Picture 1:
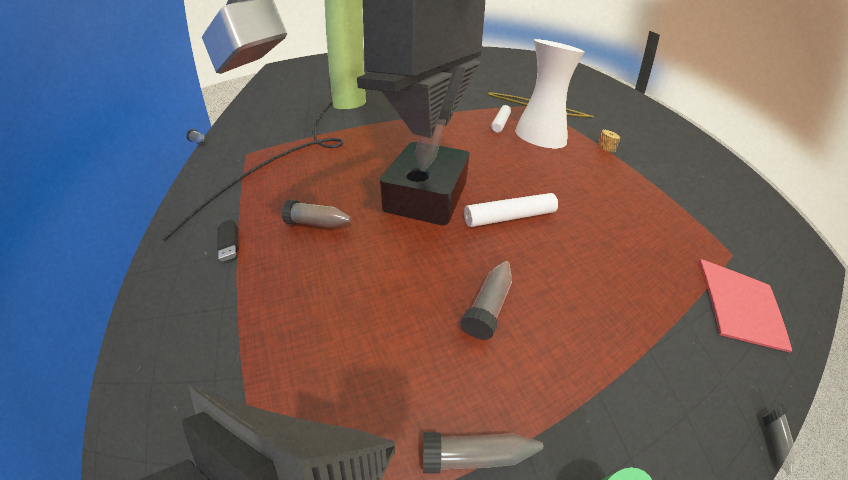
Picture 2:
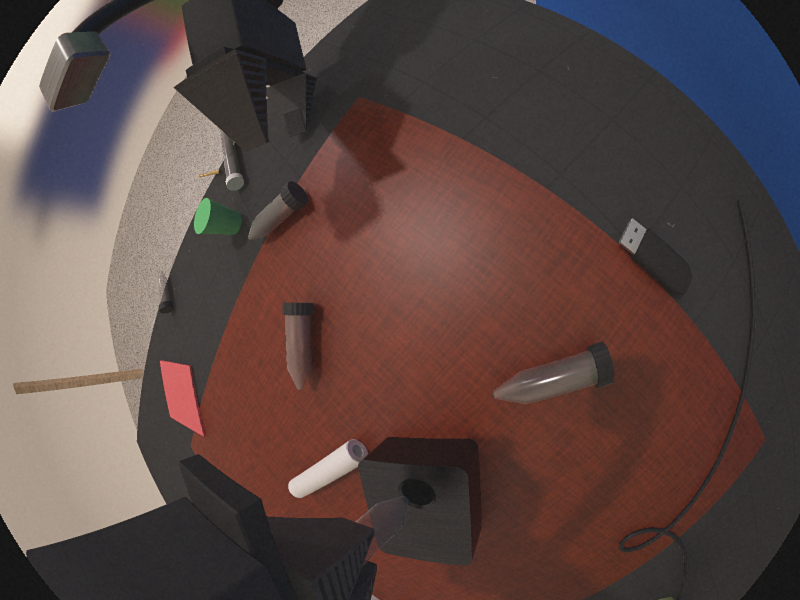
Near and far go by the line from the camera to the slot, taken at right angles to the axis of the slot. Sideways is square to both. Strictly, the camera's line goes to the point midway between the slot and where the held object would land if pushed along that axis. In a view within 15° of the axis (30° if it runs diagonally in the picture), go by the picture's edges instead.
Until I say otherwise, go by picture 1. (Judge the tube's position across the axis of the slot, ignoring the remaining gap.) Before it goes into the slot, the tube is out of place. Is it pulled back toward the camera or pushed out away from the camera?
Pulled back
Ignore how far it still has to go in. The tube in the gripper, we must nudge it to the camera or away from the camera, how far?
Away from the camera, 1.5 mm.
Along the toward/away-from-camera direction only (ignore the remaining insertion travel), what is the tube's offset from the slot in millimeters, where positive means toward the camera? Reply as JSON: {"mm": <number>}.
{"mm": 1.5}
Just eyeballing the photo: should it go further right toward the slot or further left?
It should go further left.
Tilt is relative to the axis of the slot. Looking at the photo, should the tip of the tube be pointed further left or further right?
It should be pointed further right.
